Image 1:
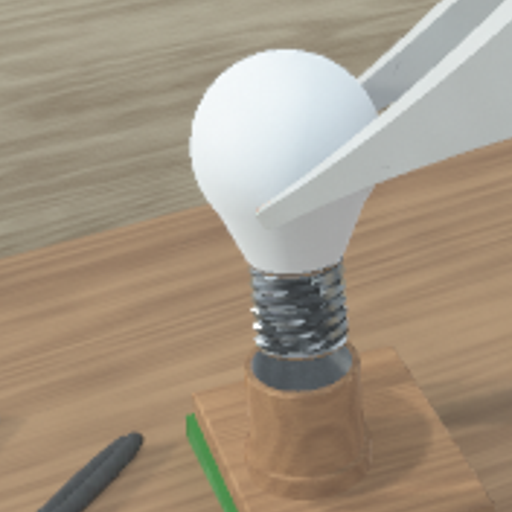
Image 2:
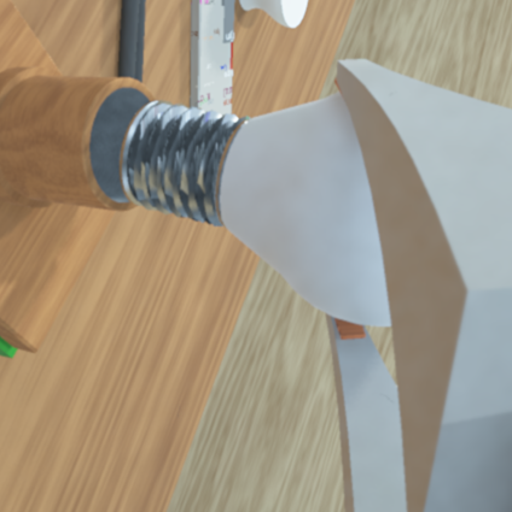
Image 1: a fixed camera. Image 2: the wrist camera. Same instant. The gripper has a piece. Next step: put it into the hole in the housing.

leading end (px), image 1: (302, 341)
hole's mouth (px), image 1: (301, 362)
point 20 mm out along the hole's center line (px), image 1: (297, 300)
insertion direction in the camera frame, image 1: [0.03, 0.85, 0.52]
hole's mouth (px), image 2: (127, 145)
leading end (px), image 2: (147, 153)
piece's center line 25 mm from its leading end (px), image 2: (243, 174)
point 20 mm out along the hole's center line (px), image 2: (198, 151)
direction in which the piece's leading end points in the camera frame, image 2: [-0.90, -0.24, 0.38]
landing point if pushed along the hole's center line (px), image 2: (128, 151)
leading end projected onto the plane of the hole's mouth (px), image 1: (303, 359)

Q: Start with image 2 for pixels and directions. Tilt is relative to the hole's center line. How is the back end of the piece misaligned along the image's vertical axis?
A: Tilted down

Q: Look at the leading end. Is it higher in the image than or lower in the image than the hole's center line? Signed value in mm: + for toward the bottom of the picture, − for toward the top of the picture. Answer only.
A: +1.4

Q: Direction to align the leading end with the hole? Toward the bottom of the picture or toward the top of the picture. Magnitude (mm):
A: 1.4 mm up

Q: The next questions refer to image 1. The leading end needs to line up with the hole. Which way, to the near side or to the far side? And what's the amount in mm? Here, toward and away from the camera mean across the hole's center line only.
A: 1.3 mm to the near side
